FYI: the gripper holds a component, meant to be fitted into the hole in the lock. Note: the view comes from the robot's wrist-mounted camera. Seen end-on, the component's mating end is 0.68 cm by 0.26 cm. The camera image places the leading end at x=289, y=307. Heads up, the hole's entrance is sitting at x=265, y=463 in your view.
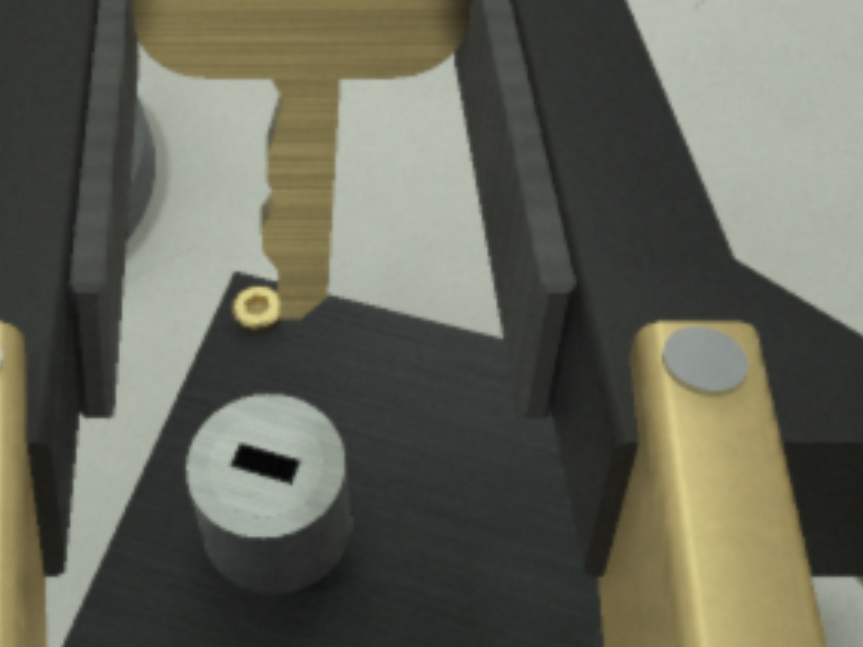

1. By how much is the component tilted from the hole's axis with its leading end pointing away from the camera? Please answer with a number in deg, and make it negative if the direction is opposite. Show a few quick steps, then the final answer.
Leading end at x=289, y=307
30 mm back along its center line: x=298, y=58
If it were straight, that would be at x=257, y=90
The difference has a component of 28.6 px farther from the camera
At about 9.0 px/mm, that's 28.6 / 9.0 = 3.2 mm
Its rear end leans asin(3.2 / 30) = 6° that way, so its leading end points closer to the camera
Answer: -6

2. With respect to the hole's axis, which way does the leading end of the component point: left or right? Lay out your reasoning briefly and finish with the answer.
Leading end at x=289, y=307
30 mm back along its center line: x=298, y=58
If it were straight, that would be at x=257, y=90
The difference has a component of 46.6 px right
At about 12.4 px/mm, that's 46.6 / 12.4 = 3.8 mm
Its rear end leans asin(3.8 / 30) = 7° that way, so its leading end points left
Answer: left

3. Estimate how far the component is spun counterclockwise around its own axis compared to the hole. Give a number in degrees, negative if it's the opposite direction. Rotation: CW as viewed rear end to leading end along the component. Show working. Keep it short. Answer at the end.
Across its leading end, its midline runs from x=278, y=307 to x=300, y=307
Matched to the hole, that would run from x=279, y=304 to x=299, y=310
So it's rolled about 22° counterclockwise
Answer: 22

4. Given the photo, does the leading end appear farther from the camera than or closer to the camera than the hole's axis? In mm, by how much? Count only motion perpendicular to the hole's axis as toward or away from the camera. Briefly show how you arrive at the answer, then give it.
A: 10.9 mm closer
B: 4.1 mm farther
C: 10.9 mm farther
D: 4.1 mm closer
Leading end at x=289, y=307, hole at x=265, y=463
Gap along the axis ≈ 34.1 mm
Pushed straight in, it lands at x=315, y=488
Its miss has a component of 33.3 px closer to the camera
Scale that way ≈ 8.22 px/mm
Offset = 33.3 / 8.22 = 4.1 mm
Answer: D

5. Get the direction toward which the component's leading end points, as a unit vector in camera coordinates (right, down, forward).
[0.00, 0.78, 0.63]

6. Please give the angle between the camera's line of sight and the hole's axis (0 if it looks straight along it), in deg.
30 deg

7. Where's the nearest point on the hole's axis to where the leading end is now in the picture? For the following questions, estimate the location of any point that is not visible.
x=231, y=282
